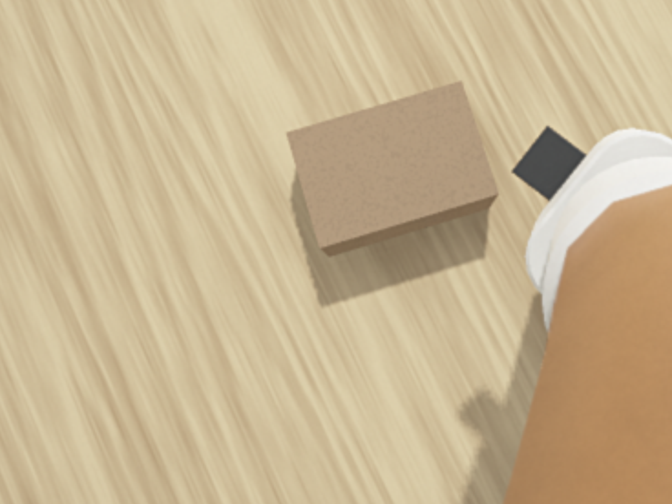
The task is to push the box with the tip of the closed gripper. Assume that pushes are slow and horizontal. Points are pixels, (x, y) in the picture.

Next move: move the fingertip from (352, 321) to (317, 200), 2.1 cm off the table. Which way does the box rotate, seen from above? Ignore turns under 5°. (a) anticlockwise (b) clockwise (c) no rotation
b
